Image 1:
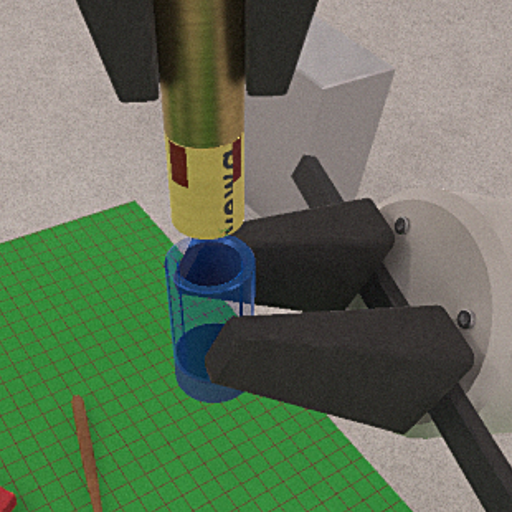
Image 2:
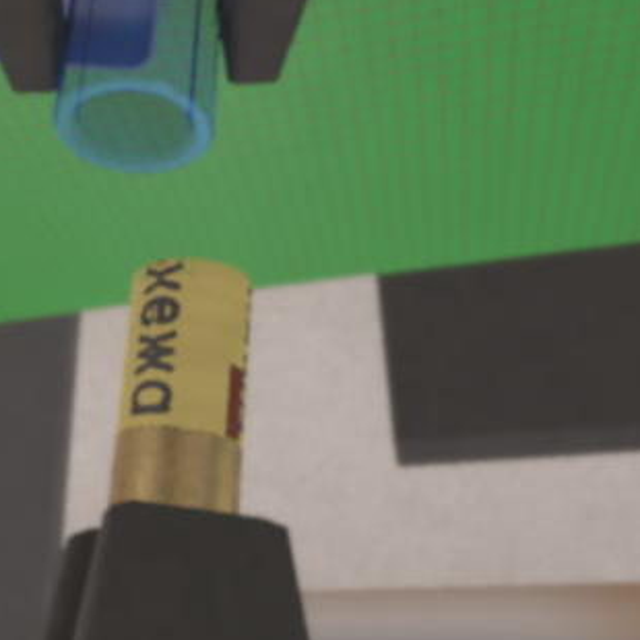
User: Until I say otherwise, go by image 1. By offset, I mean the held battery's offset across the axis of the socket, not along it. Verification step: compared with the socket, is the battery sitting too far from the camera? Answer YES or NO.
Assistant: NO

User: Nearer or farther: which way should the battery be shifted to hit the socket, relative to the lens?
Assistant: Farther

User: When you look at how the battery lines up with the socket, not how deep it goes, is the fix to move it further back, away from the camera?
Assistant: Yes
